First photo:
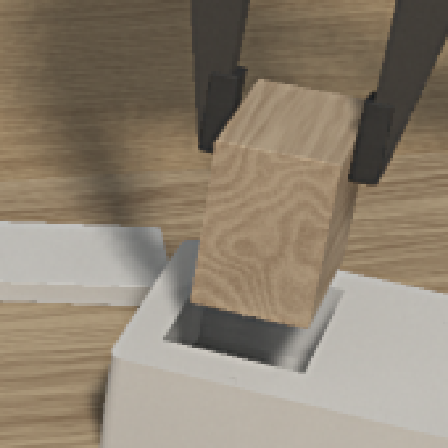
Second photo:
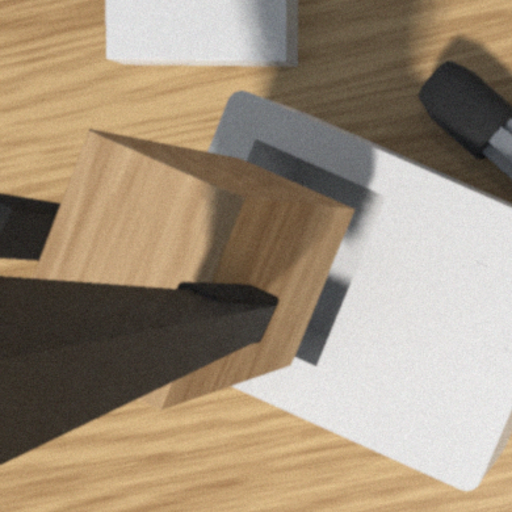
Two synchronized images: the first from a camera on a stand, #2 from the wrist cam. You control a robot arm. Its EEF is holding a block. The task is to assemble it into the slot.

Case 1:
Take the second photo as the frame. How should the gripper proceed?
It's lined up and straight, so guide it straight in.
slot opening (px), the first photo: [255, 314]
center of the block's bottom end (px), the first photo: [268, 280]
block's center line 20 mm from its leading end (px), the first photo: [282, 205]
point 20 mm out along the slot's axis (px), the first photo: [268, 241]
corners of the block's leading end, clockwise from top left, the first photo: [231, 234], [343, 259], [308, 330], [190, 302]
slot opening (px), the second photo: [286, 253]
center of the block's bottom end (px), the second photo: [266, 262]
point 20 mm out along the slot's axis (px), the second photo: [235, 254]
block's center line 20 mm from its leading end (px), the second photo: [208, 265]
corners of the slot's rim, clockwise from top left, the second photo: [255, 138], [386, 196], [316, 366], [187, 308]
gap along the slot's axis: 10.5 mm
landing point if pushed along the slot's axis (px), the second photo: [290, 261]
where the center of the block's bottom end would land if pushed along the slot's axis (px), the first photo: [261, 318]

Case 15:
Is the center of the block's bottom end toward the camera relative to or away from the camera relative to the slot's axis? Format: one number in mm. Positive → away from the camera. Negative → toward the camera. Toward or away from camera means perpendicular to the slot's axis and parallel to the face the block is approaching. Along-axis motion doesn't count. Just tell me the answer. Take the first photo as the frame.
-1.5

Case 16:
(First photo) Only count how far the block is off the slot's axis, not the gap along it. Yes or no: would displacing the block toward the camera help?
No
